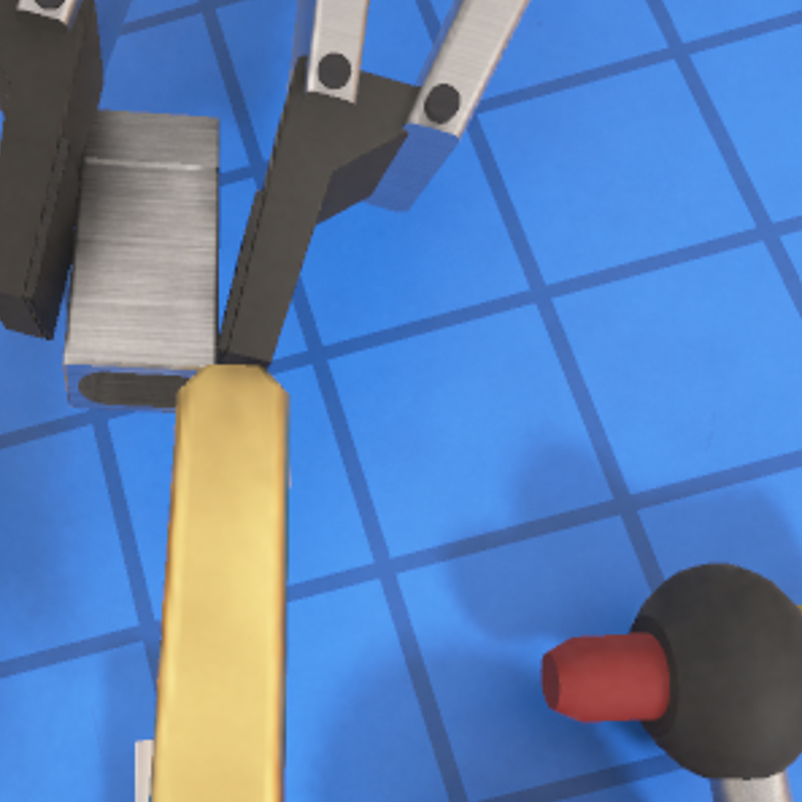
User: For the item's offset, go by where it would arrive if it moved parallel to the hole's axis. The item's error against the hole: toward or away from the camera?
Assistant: Toward
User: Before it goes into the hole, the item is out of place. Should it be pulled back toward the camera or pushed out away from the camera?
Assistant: Pushed out
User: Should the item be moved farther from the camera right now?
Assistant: Yes
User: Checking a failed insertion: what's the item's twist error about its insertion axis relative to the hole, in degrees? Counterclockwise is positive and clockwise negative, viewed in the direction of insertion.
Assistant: 4°
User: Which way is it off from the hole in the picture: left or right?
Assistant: Right
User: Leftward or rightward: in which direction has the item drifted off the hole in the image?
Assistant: Rightward
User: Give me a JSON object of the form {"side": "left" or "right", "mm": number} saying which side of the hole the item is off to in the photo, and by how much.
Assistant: {"side": "right", "mm": 13.1}
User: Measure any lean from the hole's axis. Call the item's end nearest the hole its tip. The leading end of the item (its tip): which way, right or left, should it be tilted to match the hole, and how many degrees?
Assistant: Left, 2°
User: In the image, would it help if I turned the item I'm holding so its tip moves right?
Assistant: No
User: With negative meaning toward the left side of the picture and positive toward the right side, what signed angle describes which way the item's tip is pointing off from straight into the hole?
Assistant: +2°
